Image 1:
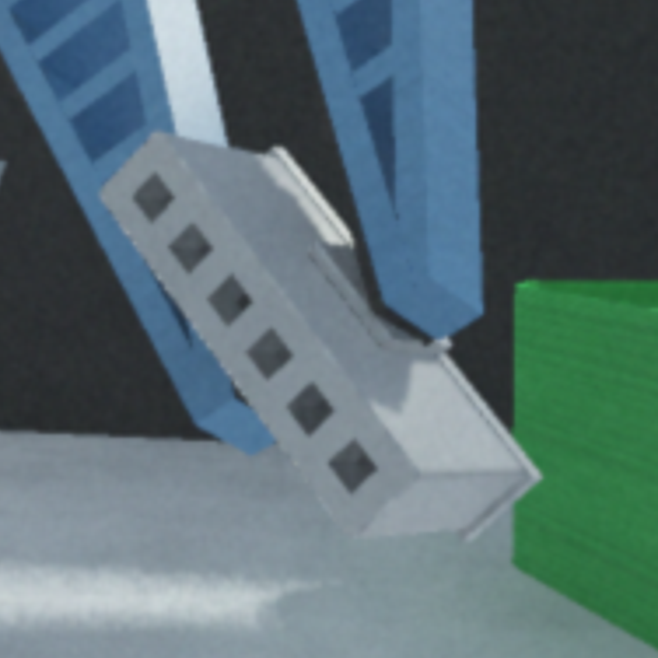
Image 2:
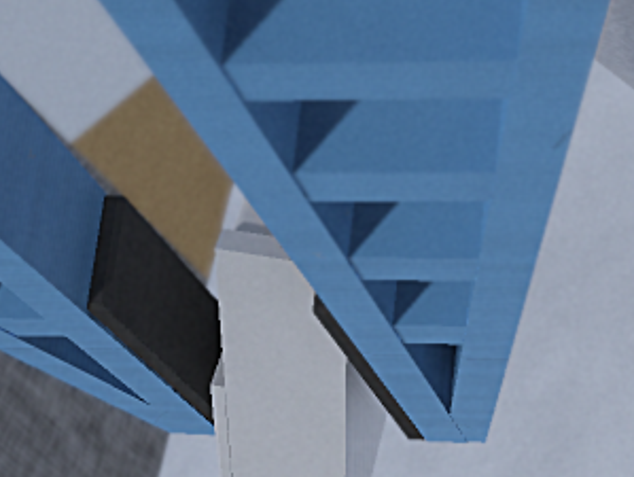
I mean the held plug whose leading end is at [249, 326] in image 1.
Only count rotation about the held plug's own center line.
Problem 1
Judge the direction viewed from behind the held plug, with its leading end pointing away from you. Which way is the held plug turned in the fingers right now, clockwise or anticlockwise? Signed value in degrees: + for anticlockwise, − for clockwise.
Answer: -12
